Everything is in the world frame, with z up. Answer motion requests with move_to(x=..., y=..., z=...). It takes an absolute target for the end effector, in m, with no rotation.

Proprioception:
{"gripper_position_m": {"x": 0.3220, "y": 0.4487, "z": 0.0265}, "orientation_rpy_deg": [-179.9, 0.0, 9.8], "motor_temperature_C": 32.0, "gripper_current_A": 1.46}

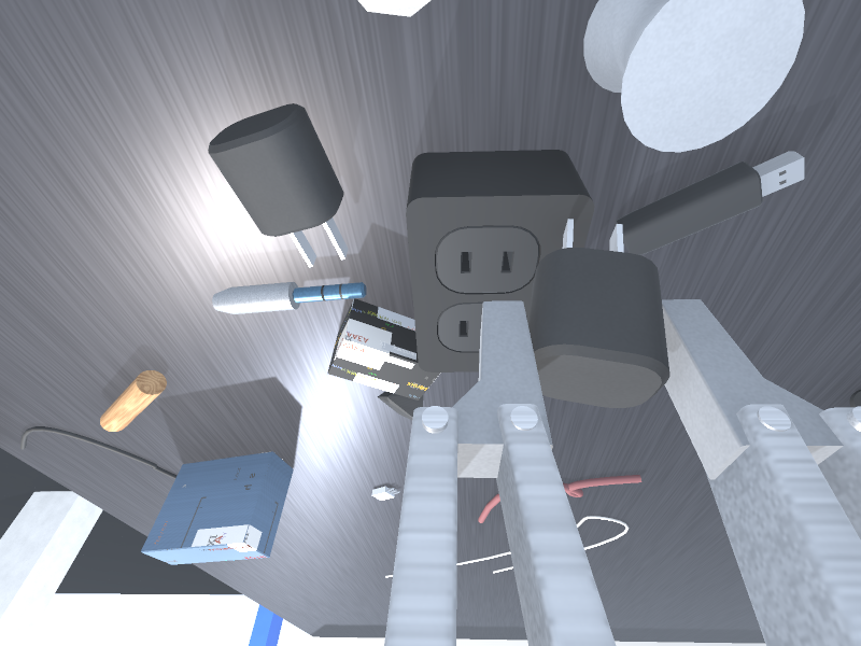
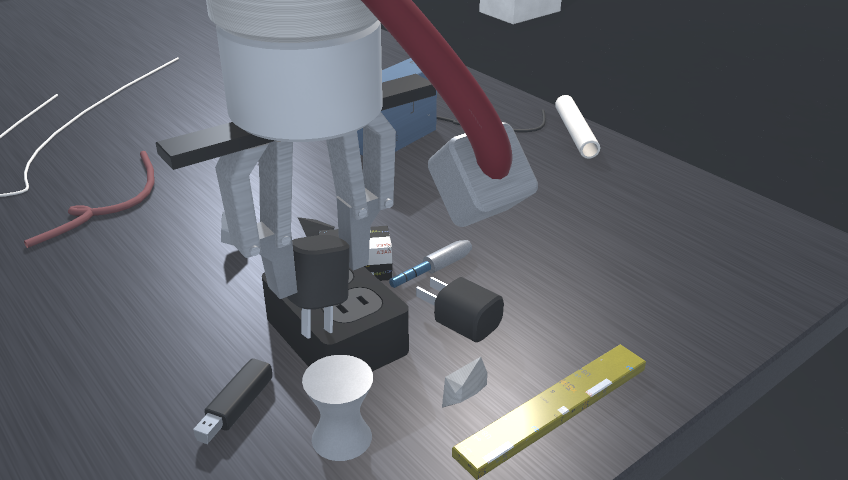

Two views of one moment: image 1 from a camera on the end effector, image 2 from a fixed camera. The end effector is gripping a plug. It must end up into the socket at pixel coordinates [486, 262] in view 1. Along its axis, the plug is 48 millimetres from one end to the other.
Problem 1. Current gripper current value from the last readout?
1.46 A
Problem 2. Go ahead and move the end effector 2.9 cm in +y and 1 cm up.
move_to(x=0.3220, y=0.4777, z=0.0365)
